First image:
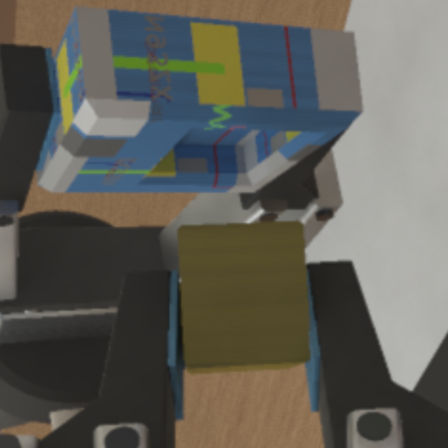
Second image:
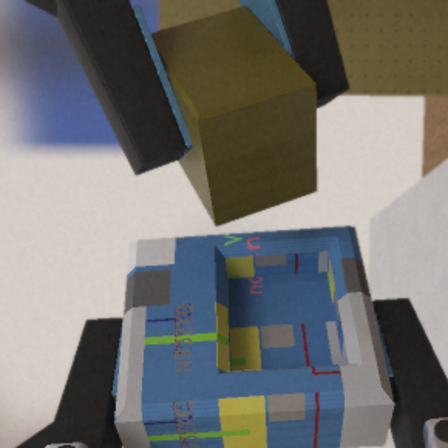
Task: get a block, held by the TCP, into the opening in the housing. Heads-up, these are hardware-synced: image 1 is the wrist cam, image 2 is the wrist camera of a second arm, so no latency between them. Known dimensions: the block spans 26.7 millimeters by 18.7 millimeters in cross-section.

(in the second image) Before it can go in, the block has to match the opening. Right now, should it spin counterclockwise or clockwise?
clockwise
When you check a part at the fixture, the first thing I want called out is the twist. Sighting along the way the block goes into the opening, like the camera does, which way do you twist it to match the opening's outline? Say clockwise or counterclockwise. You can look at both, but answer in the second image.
clockwise
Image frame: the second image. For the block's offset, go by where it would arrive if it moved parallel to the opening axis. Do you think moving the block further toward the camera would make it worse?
No
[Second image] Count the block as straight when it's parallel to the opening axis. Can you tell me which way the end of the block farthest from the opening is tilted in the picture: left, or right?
Left
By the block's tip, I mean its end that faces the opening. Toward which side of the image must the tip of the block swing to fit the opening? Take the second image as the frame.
Left
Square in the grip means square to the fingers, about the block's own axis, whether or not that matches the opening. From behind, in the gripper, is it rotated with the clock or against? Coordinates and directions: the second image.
with
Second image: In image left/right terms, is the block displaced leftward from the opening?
Yes
